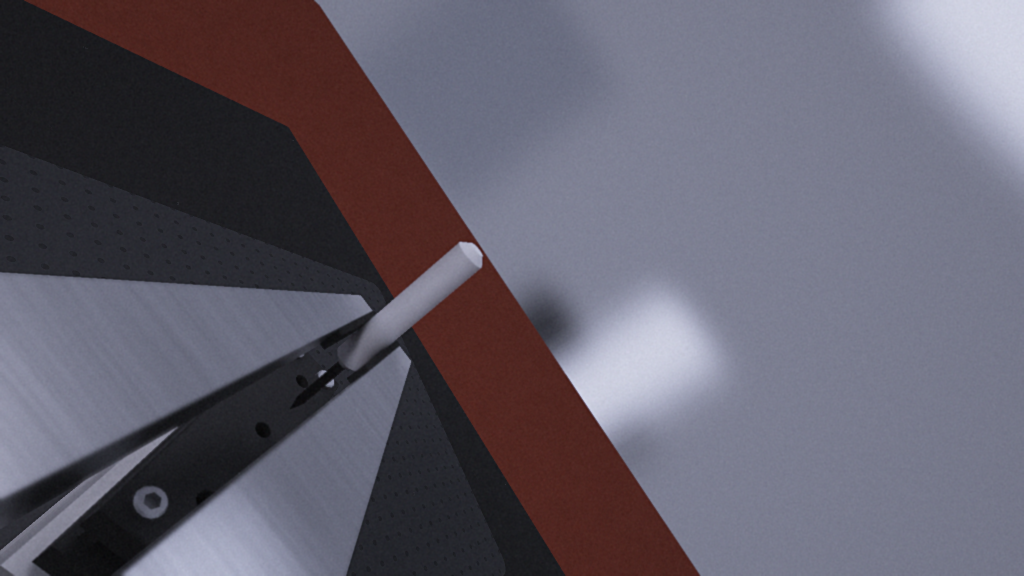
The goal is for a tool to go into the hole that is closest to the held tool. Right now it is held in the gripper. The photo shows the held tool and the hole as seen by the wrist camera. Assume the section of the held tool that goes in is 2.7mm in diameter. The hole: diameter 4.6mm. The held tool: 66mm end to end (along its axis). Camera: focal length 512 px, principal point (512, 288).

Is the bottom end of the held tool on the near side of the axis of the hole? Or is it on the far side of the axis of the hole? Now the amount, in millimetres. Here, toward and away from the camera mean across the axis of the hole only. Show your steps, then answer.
Tip at (290, 408), hole at (263, 429)
Gap along the axis ≈ 7.7 mm
Pushed straight in, it lands at (270, 423)
Its miss has a component of 9.2 px to the far side
Scale that way ≈ 2.81 px/mm
Offset = 9.2 / 2.81 = 3.3 mm
So: far side, 3.3 mm
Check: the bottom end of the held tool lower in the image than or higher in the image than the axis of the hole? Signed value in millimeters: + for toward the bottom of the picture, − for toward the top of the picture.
-0.2
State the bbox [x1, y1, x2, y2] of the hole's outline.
[255, 421, 271, 437]
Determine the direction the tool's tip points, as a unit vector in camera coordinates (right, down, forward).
[-0.76, 0.62, 0.20]
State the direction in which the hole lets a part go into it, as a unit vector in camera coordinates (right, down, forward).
[-0.79, 0.57, 0.20]
